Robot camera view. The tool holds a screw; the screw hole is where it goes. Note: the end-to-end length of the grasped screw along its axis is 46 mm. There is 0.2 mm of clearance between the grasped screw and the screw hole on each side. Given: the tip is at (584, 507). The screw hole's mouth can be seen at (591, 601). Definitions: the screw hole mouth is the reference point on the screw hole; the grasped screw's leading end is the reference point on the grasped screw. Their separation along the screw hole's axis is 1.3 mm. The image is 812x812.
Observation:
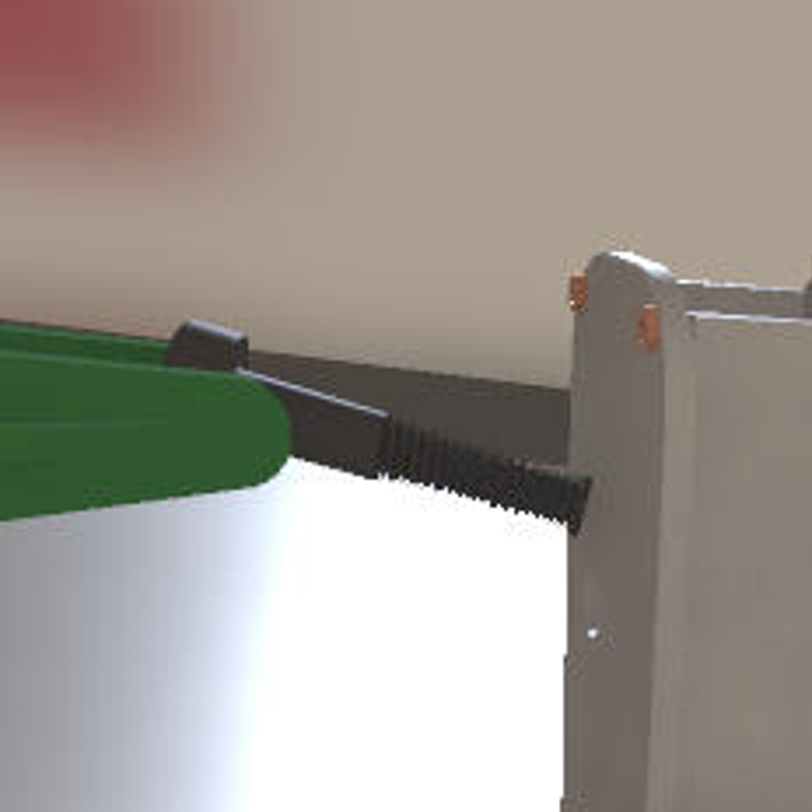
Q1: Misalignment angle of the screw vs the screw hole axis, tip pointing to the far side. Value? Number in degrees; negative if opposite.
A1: -10
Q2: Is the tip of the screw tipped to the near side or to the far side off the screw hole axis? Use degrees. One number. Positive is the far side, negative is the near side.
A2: -10
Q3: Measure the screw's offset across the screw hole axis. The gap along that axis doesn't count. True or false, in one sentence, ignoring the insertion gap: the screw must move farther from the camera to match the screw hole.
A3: True, it must move farther from the camera.
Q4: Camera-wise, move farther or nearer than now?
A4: Farther
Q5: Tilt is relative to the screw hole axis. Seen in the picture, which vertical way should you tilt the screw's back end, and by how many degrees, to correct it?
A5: Down, 16°
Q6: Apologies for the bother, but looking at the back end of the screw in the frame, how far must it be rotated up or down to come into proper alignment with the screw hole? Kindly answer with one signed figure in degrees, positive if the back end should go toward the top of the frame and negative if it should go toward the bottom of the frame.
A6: -16°
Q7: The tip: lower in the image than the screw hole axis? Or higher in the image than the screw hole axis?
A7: Higher
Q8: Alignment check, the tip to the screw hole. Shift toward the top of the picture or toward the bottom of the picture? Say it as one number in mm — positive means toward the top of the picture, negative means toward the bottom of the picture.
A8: -11
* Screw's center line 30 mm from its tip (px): (321, 430)
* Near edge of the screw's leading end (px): (586, 504)
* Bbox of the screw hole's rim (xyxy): [582, 566, 600, 635]
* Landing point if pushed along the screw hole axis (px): (595, 507)
